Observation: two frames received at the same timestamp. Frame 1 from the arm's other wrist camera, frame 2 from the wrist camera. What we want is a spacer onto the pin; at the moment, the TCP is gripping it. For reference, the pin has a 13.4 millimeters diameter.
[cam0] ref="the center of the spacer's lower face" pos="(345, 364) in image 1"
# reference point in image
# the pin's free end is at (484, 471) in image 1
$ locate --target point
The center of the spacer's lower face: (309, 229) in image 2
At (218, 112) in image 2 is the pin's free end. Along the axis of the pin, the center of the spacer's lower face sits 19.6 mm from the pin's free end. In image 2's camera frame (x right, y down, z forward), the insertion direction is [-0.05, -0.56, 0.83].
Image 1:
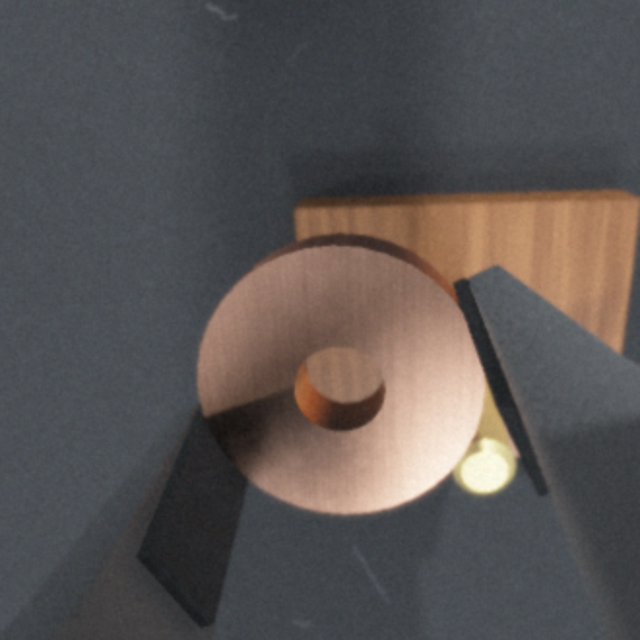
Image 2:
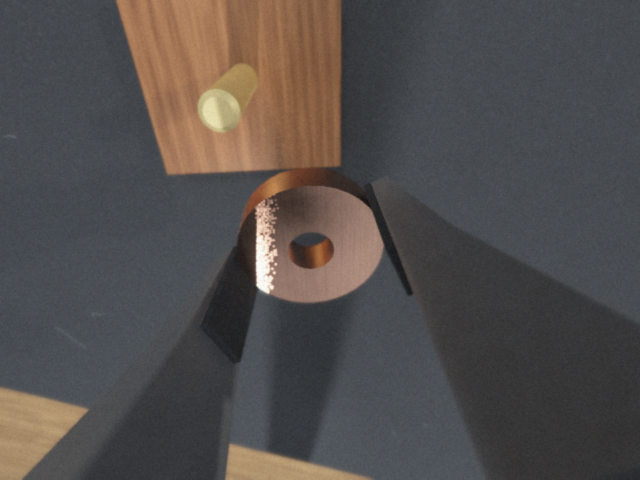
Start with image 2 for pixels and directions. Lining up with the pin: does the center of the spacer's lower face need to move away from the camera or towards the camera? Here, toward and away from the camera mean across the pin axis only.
towards
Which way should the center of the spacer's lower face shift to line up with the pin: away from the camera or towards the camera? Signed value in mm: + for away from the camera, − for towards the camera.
-24
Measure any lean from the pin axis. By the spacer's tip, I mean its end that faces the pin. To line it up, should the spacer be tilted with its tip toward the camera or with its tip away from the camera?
Tilt it 2° with its tip away from the camera.
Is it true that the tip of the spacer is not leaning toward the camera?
No
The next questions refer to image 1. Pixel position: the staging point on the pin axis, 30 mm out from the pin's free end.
(506, 563)
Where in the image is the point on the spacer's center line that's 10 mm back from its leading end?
(340, 386)
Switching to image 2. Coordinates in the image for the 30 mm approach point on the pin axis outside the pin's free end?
(194, 143)
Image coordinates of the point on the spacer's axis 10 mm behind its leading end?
(310, 248)
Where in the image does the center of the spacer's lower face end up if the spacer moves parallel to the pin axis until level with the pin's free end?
(307, 201)
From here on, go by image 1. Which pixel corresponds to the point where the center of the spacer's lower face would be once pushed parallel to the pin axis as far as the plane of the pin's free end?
(352, 326)
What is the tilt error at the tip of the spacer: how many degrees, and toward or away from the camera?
2° away from the camera
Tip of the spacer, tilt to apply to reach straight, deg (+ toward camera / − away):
2°
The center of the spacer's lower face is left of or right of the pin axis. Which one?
left
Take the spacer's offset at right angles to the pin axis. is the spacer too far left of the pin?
yes
